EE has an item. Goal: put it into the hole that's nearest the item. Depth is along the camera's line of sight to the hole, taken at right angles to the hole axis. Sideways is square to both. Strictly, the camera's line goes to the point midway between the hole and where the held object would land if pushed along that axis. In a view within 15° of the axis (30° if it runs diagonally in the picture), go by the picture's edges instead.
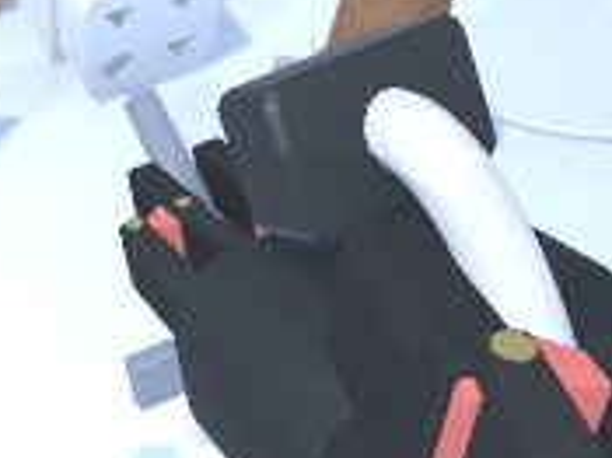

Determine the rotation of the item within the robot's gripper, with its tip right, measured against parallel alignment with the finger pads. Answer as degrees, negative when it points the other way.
5

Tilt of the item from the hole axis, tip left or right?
right

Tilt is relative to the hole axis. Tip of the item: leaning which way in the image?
Right
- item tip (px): [141, 101]
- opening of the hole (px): [119, 67]
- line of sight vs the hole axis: 53°
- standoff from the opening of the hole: 17 mm
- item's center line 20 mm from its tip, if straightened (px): [168, 144]
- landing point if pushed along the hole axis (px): [119, 67]
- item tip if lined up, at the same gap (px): [141, 101]
